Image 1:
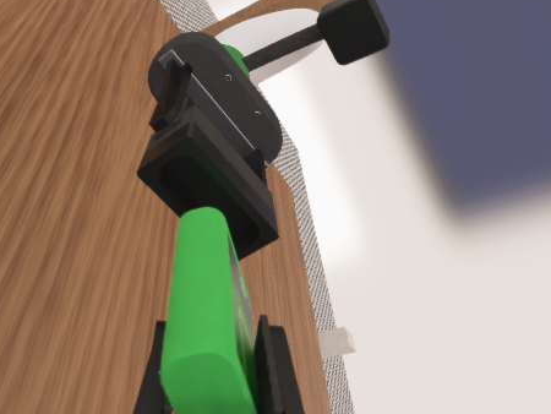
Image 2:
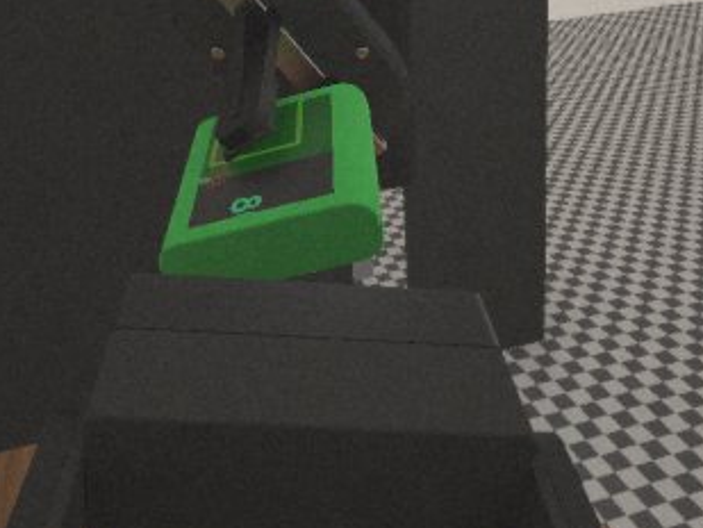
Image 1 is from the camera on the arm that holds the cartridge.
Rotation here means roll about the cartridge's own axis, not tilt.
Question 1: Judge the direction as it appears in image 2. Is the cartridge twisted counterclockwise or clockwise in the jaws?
Clockwise
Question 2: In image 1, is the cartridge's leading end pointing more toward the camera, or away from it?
Away
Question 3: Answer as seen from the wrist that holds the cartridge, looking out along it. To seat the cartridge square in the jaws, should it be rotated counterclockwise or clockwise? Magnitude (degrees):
21° clockwise
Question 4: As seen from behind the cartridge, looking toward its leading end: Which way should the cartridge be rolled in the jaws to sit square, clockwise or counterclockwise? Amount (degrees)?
21° clockwise
